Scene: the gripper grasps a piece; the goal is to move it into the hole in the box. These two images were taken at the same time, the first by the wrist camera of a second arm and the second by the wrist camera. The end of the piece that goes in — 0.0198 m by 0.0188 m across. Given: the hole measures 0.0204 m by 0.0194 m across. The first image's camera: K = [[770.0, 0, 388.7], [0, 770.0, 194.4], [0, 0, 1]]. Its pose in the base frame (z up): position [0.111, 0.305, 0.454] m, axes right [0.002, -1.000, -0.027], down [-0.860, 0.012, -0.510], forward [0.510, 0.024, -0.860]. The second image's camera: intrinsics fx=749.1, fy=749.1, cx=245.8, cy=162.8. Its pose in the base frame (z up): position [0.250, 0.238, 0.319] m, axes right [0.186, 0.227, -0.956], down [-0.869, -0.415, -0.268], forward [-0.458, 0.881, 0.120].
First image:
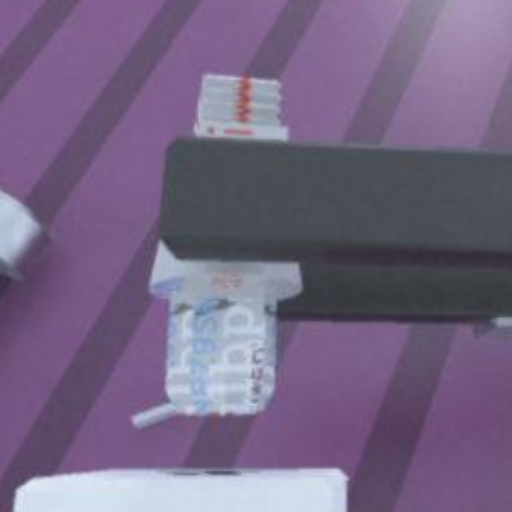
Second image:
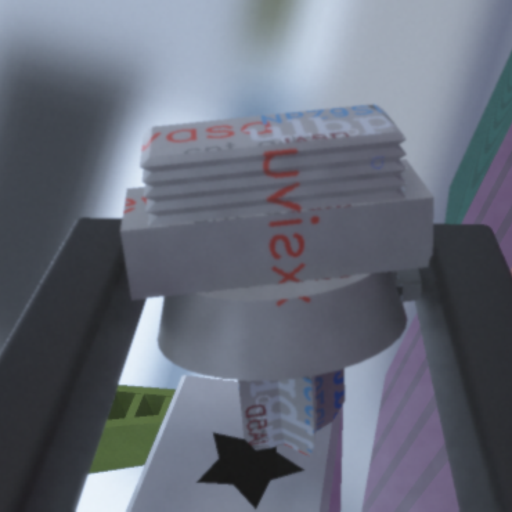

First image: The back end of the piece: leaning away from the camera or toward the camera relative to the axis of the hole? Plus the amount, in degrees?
Toward, 2°

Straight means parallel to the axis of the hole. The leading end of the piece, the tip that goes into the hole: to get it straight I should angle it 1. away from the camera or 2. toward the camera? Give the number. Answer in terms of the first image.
2

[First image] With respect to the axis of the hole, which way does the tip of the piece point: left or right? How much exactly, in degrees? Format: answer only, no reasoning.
Right, 1°

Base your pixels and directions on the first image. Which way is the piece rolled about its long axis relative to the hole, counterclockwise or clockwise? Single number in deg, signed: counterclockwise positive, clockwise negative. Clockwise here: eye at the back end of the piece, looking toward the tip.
17

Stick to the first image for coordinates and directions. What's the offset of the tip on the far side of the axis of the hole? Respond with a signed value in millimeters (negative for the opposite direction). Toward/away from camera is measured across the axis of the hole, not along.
7.6

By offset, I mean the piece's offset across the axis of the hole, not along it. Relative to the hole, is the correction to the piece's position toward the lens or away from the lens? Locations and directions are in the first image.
Toward the lens

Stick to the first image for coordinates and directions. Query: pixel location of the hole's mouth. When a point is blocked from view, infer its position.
[210, 472]

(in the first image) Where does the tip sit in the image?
[221, 414]

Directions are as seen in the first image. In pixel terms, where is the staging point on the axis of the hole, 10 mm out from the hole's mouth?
[214, 410]

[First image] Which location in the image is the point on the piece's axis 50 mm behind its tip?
[231, 150]

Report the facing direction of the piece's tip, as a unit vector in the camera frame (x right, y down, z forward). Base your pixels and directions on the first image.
[0.02, 0.97, -0.26]

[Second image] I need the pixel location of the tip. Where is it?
[289, 426]

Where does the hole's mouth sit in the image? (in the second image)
[249, 462]

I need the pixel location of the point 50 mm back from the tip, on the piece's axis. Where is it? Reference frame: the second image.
[271, 176]

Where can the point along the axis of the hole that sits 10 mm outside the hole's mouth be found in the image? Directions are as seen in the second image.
[247, 422]

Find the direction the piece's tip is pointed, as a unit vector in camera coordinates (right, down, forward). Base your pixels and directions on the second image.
[0.08, 0.92, 0.40]

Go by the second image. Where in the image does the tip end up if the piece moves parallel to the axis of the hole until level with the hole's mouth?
[289, 466]

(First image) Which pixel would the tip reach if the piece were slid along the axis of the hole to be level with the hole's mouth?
[218, 471]

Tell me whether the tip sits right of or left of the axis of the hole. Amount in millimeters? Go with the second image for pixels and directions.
Right, 7.6 mm

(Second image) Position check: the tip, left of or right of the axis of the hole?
Right

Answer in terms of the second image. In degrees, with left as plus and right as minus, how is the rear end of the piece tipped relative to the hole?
+2°

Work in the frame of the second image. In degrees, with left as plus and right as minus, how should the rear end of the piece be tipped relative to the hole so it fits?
-2°
